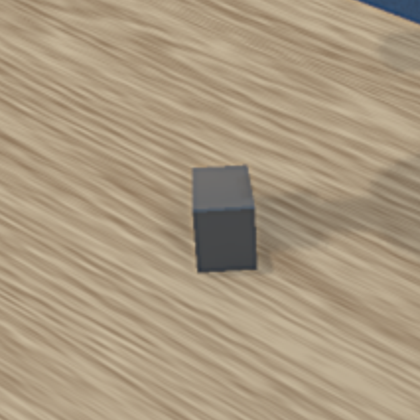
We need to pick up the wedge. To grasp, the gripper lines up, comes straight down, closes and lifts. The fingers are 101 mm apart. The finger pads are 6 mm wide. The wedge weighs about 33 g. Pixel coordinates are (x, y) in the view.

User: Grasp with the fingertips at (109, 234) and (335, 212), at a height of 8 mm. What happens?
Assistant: It's held firmly, and lifts cleanly.
